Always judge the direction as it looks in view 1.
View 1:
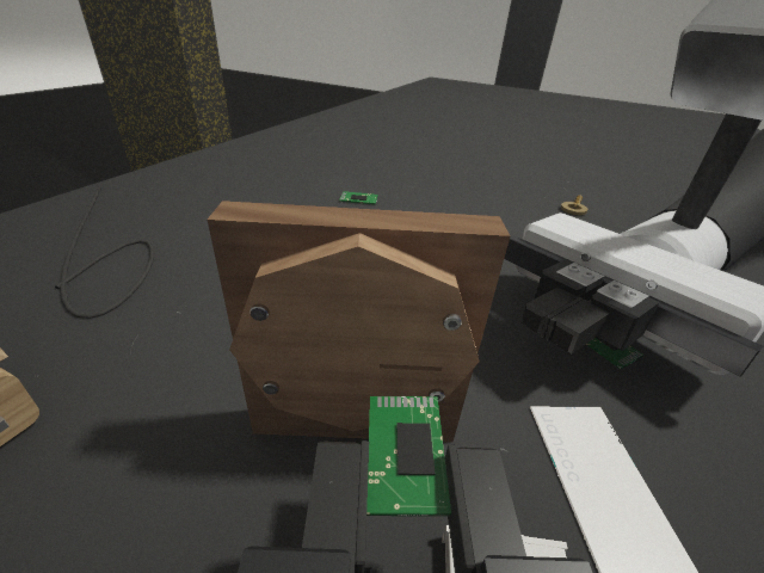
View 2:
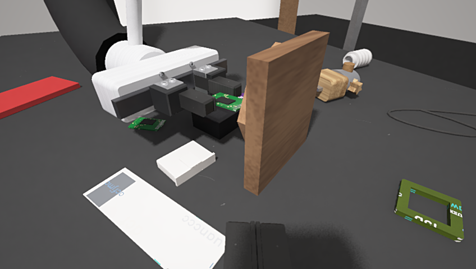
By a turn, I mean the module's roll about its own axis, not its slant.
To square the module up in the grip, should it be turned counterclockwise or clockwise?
clockwise
